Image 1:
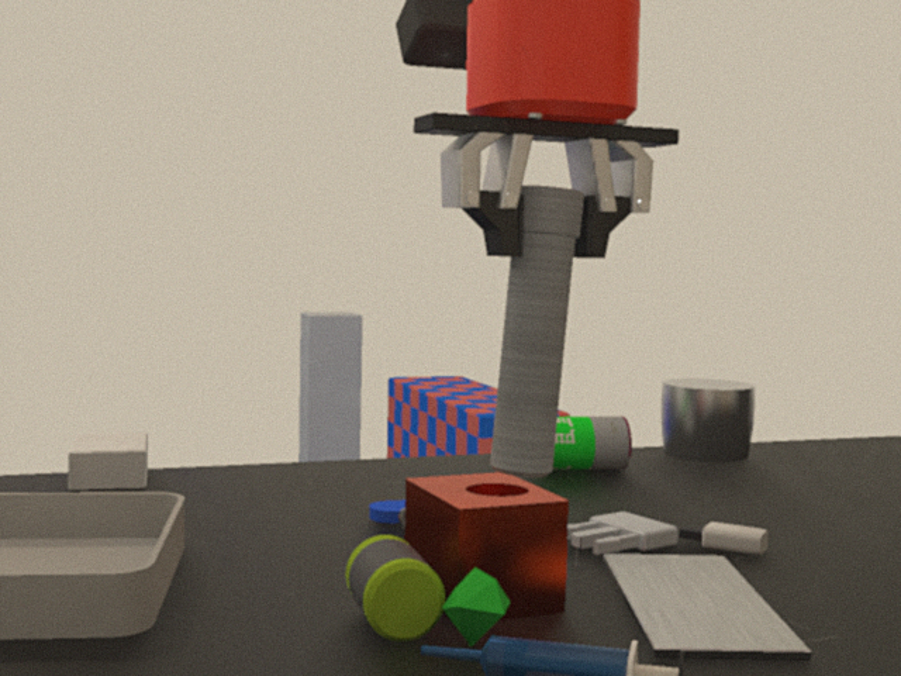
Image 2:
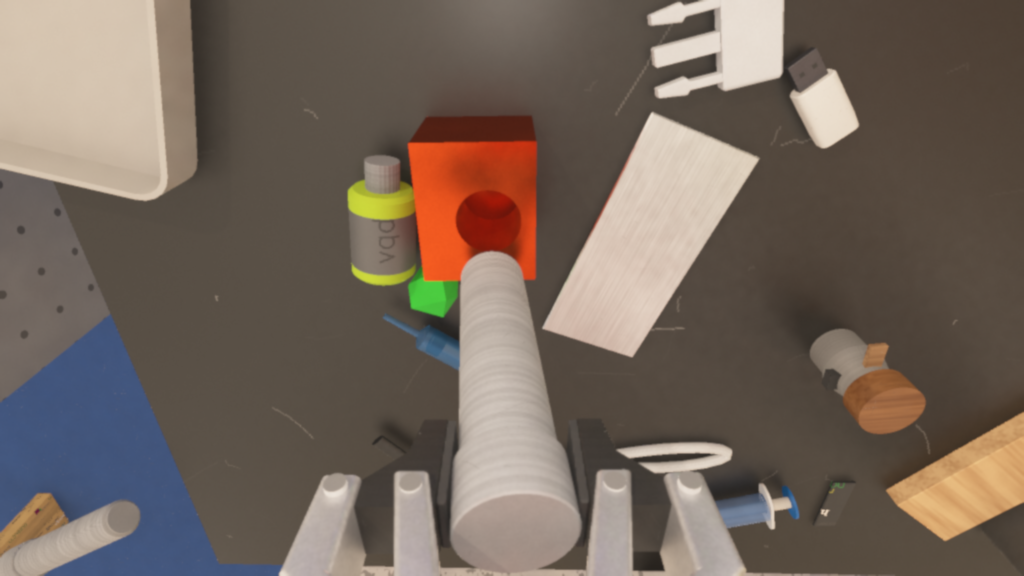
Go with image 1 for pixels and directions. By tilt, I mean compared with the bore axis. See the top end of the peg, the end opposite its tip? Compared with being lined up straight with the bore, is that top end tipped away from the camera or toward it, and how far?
Away from the camera, 2 degrees.
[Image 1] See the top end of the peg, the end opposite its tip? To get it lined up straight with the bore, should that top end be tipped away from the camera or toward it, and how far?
Toward the camera, 2 degrees.
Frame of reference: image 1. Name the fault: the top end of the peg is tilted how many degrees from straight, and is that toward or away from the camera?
2 degrees away from the camera
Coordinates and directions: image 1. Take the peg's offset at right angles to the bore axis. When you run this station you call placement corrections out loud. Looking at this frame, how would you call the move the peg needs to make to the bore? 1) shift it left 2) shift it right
1
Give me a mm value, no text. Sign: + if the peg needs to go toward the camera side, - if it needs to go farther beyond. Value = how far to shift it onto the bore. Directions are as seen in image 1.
-16.1
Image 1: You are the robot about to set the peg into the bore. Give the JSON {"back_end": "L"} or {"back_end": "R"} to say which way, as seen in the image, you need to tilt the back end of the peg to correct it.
{"back_end": "L"}
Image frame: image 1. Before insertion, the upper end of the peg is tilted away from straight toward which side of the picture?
Right
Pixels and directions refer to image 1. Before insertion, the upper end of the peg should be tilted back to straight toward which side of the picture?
Left
